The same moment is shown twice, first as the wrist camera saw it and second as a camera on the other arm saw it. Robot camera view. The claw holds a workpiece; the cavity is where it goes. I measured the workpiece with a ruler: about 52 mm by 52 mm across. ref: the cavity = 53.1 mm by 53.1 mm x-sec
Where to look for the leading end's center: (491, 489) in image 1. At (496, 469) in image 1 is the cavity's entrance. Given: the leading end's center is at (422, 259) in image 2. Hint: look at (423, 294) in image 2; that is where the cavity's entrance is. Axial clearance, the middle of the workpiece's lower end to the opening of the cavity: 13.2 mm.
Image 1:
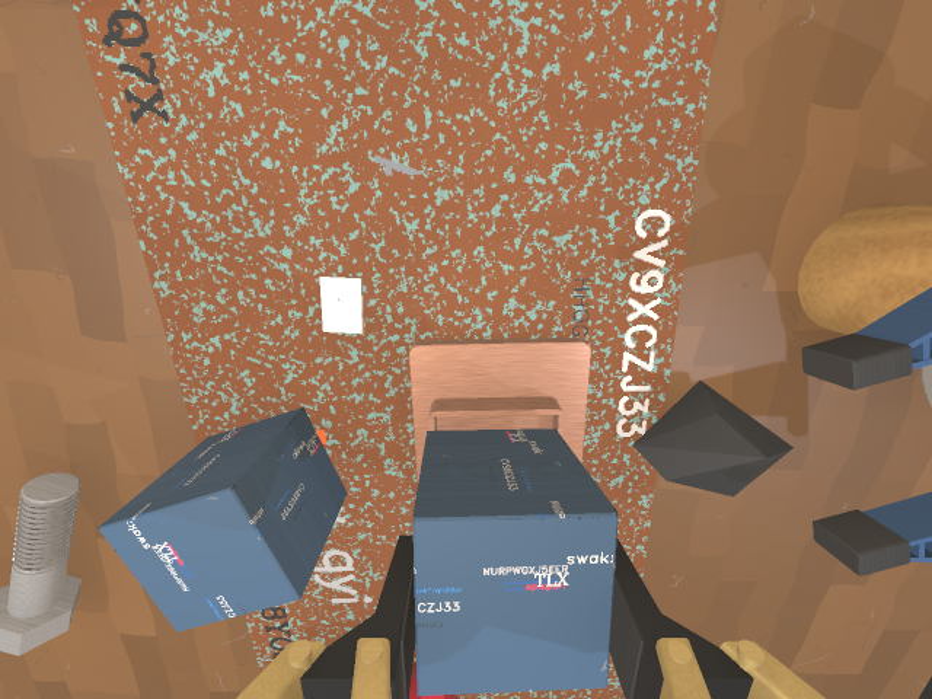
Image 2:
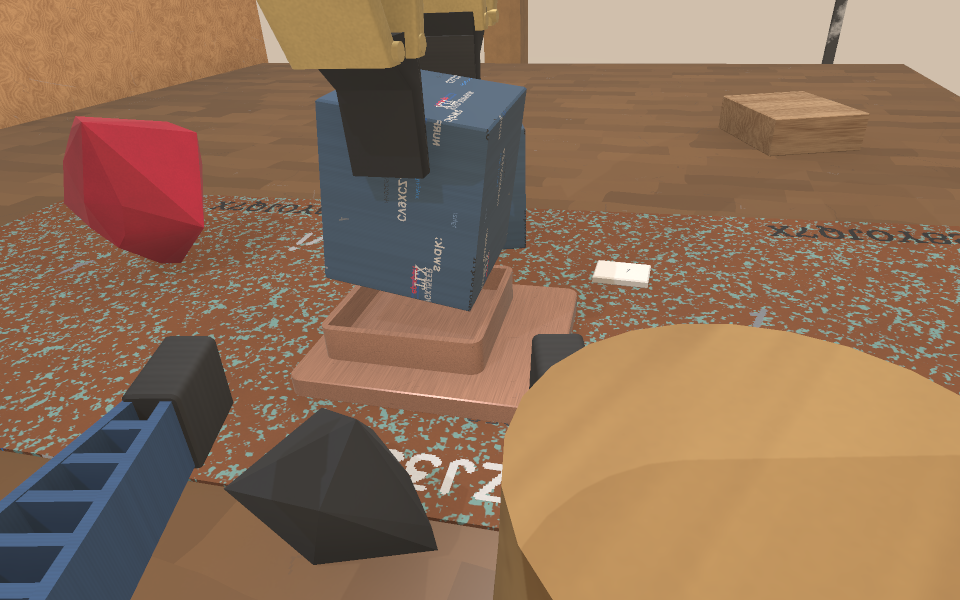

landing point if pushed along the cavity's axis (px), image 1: (489, 469)
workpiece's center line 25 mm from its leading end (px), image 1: (498, 525)
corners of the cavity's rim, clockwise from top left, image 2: (384, 259), (506, 268), (473, 339), (327, 324)
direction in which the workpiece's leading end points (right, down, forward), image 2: [-0.09, 0.83, 0.56]
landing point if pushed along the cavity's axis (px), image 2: (425, 290)
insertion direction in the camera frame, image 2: [0.04, 0.87, 0.49]
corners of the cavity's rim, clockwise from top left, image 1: (434, 417), (558, 414), (553, 517), (439, 519)
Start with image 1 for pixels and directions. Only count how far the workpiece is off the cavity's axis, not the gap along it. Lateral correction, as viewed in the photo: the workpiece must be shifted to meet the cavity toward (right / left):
Right
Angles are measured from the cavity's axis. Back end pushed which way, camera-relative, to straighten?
Away from the camera.
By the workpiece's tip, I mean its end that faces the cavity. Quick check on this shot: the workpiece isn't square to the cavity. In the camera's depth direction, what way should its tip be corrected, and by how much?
Toward the camera, 8°
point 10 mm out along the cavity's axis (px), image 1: (498, 483)
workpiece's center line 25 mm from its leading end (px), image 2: (425, 197)
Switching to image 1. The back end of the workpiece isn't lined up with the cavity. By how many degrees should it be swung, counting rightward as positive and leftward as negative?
-3°
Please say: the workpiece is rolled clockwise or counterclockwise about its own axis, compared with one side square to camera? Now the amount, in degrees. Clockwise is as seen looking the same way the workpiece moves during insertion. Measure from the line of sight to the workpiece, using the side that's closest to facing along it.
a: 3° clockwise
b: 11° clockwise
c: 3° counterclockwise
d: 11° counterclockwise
b
